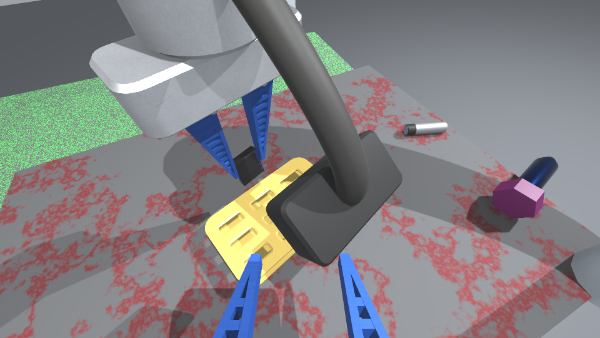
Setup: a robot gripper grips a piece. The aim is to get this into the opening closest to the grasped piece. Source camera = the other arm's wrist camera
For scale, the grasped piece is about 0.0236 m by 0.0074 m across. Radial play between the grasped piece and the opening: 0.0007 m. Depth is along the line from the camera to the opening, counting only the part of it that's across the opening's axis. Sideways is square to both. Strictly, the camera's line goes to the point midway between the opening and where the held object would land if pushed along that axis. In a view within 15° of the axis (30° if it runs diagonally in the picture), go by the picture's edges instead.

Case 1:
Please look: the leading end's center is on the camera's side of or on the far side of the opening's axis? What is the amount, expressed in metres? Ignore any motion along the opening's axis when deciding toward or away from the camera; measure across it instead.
0.0071 m to the far side
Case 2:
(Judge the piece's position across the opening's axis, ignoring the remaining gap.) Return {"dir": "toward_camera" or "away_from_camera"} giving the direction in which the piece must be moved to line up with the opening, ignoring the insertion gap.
{"dir": "toward_camera"}
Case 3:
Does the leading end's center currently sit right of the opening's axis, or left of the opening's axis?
Left
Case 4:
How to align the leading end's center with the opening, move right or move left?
Right
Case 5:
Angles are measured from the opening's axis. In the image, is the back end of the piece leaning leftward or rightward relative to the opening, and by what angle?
Leftward, 3.8°
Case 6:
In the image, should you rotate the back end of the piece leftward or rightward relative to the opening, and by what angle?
Rightward, 3.8°
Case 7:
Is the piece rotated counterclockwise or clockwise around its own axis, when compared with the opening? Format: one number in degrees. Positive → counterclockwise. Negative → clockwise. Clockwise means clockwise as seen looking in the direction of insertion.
+2.6
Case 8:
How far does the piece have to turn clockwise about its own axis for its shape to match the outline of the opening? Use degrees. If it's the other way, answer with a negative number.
+2.6
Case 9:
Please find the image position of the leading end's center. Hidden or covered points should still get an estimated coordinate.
(252, 176)
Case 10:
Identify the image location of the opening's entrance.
(262, 198)
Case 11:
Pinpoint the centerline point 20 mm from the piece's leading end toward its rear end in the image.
(246, 162)
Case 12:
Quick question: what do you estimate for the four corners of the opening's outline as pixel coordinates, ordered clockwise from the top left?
(250, 203), (269, 189), (275, 194), (255, 209)
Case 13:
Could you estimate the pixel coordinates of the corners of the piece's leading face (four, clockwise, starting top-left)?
(241, 182), (259, 167), (263, 170), (245, 185)
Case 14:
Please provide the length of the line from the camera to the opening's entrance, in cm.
23.9 cm
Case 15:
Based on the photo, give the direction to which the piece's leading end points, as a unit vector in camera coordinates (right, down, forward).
[0.11, 0.60, 0.79]
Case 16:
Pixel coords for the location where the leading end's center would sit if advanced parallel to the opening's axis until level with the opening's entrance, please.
(258, 194)
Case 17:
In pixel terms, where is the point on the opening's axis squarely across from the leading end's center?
(257, 181)
